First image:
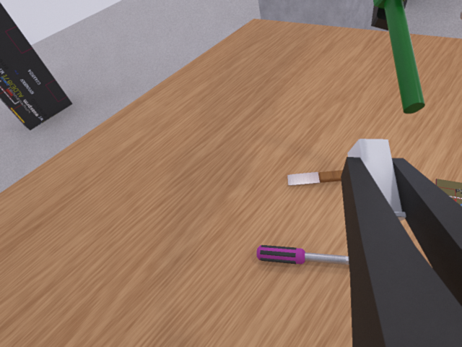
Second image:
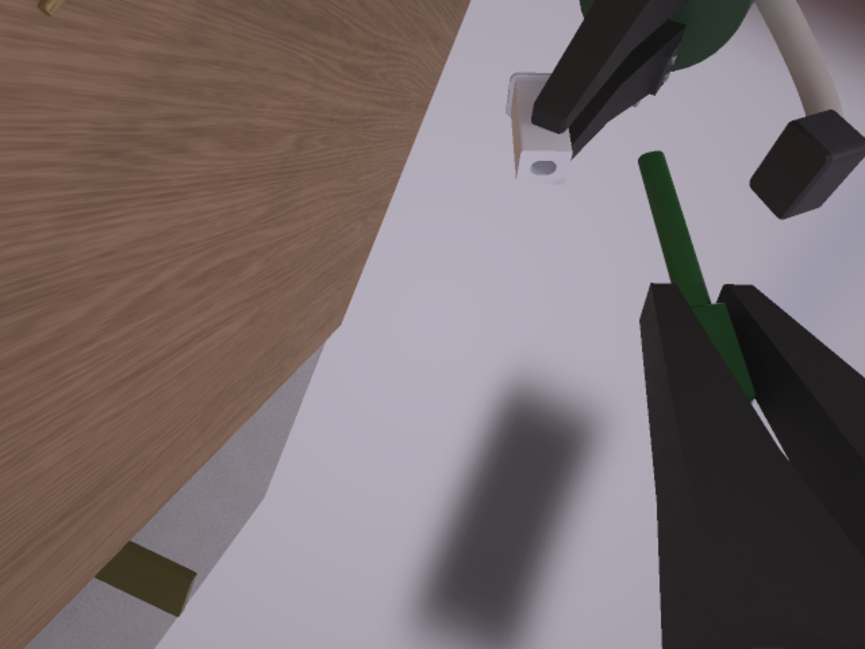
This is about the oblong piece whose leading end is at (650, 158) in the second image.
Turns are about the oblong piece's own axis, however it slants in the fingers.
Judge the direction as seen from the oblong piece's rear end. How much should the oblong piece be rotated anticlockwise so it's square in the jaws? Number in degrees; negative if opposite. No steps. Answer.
-17
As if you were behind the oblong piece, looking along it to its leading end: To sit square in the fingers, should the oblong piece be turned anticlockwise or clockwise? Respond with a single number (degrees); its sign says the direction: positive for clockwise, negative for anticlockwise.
+17
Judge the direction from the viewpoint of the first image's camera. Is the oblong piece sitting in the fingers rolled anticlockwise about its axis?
No
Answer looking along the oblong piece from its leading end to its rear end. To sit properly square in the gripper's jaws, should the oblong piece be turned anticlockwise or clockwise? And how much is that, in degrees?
17 degrees anticlockwise
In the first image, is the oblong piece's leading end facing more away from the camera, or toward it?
Toward
